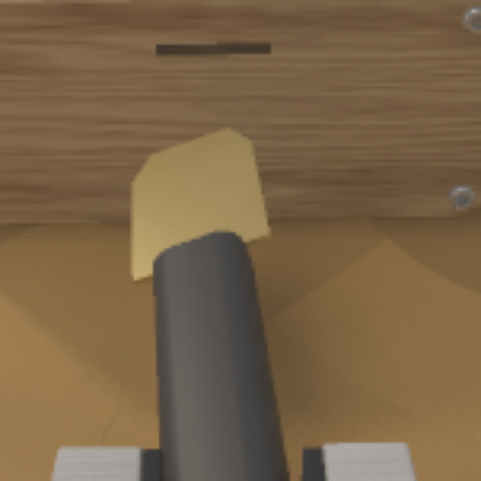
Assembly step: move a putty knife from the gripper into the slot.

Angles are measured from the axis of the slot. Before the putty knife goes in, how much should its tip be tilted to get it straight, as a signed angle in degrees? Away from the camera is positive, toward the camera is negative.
-4°
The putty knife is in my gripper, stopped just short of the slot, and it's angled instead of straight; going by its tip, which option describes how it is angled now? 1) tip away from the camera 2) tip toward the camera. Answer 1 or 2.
1
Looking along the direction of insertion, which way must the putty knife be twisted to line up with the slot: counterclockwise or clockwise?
clockwise
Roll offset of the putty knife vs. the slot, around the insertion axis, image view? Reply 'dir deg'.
ccw 19
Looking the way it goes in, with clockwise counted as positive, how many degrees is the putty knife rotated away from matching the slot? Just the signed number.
-19
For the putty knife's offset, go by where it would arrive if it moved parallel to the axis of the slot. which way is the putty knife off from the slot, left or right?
left
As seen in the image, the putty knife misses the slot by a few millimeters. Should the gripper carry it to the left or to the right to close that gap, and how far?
To the right, 4.3 mm
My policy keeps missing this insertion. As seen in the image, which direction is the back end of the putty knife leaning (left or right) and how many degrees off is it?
Right, 4 degrees
